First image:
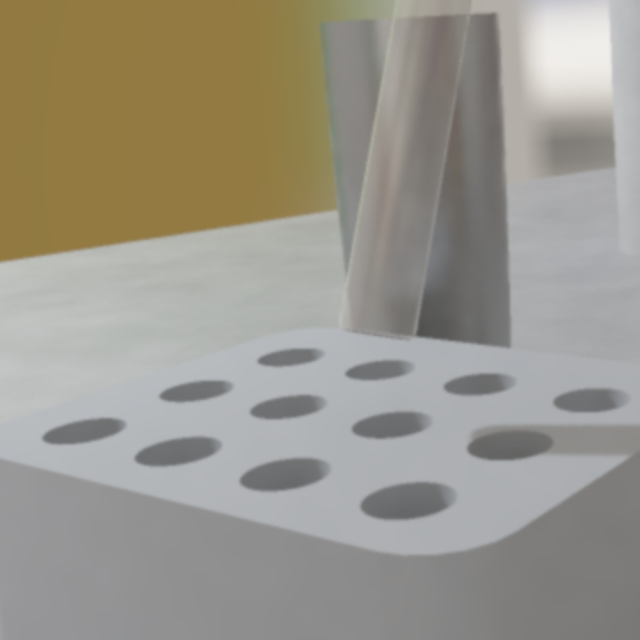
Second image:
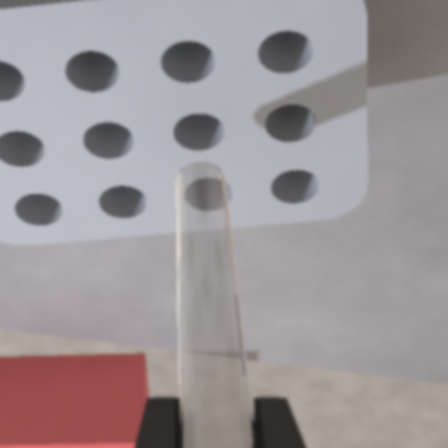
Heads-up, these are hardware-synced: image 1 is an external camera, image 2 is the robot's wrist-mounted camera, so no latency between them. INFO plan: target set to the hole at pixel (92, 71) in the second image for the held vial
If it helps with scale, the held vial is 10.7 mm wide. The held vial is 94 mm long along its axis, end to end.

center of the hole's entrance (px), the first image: [380, 369]
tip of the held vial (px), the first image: [376, 334]
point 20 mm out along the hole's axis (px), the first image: [371, 250]
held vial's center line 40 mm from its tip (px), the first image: [424, 57]
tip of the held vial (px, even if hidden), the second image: [200, 181]
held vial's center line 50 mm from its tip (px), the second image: [209, 320]
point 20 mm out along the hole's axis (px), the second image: [86, 137]
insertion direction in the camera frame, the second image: [0.00, -0.64, 0.77]
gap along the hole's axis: 14 mm
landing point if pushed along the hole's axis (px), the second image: [199, 138]
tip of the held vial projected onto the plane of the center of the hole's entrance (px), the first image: [383, 428]

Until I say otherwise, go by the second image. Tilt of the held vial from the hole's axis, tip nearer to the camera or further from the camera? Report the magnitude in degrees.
further, 19 deg

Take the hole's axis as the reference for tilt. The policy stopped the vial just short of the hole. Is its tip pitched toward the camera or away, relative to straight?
Its tip is pitched away from the camera.

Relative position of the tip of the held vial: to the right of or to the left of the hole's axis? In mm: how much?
right, 24 mm

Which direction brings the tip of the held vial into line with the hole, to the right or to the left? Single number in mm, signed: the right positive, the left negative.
-24

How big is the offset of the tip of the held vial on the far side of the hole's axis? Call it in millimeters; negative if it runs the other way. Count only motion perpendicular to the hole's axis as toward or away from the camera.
19

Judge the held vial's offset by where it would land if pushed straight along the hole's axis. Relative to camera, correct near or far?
Near

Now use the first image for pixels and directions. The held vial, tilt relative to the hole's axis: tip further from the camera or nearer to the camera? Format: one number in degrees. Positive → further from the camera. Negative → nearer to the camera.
-12
